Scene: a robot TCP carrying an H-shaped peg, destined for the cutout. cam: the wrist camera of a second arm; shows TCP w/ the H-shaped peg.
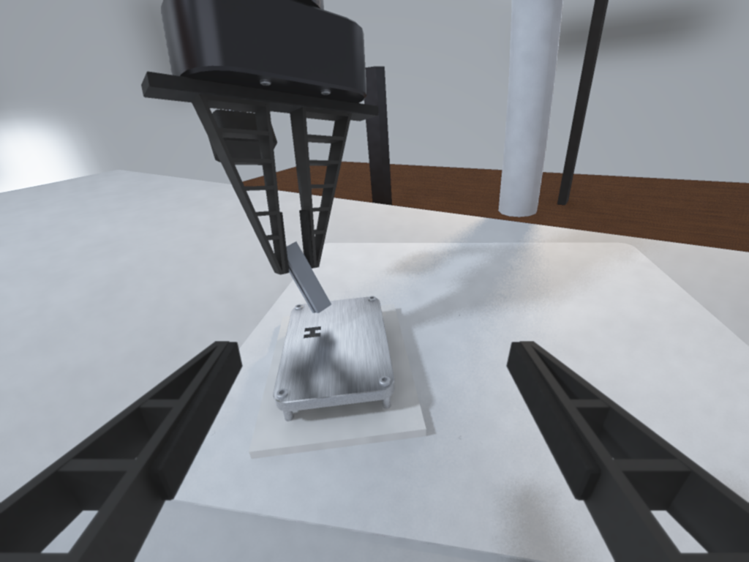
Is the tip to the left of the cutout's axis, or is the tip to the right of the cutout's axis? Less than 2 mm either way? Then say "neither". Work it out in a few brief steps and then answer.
Tip at (322, 308), cutout at (312, 332)
Gap along the axis ≈ 12.6 mm
Pushed straight in, it lands at (324, 324)
Its miss has a component of 13.8 px to the right
Scale that way ≈ 1.52 px/mm
Offset = 13.8 / 1.52 = 9.1 mm
Answer: right
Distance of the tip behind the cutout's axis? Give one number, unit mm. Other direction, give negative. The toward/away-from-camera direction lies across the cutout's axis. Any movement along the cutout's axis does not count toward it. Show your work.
Tip at (322, 308), cutout at (312, 332)
Gap along the axis ≈ 12.6 mm
Pushed straight in, it lands at (324, 324)
Its miss has a component of 5.1 px away from the viewer
Scale that way ≈ 0.87 px/mm
Offset = 5.1 / 0.87 = 5.9 mm
Answer: 5.9
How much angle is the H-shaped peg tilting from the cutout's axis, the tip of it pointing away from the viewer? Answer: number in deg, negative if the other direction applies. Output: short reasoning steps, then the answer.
If it were straight, the H-shaped peg would be seen about 57° from end-on
It's seen about 78° from end-on
Its tail end leans 78 - 57 = 21° away from the viewer, so its tip points toward the viewer
Answer: -21
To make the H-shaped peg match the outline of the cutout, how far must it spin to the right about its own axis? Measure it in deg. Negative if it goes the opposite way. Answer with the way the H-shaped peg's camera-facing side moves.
-35
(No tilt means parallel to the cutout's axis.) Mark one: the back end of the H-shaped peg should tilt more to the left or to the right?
right
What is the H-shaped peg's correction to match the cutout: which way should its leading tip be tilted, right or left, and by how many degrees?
Left, 18 degrees
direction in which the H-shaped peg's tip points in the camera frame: [0.45, 0.87, 0.21]
